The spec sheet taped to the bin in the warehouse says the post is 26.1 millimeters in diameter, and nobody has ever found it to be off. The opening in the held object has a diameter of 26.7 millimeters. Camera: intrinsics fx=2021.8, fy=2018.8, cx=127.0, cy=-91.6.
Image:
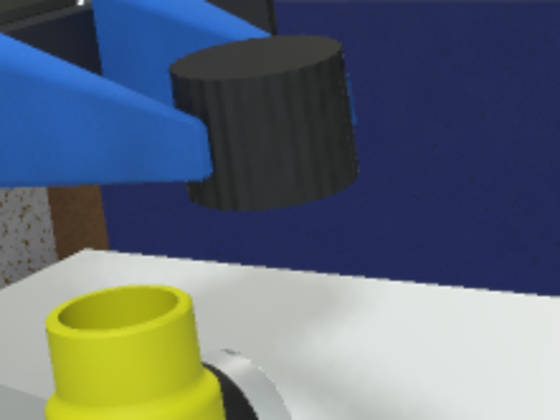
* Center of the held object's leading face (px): (273, 183)
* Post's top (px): (118, 308)
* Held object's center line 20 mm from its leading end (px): (257, 74)
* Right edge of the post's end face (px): (188, 298)
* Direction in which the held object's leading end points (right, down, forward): [0.15, 0.98, 0.14]
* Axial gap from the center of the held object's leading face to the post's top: 15.8 mm
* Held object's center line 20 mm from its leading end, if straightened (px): (257, 74)
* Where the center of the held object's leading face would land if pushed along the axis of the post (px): (285, 268)
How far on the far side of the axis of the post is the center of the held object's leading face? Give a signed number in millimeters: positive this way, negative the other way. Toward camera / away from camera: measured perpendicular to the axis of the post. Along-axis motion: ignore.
8.5
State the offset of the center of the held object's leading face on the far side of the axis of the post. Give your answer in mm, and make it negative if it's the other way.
8.5
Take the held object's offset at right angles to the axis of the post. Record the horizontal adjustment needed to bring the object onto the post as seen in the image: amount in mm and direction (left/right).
30.3 mm left
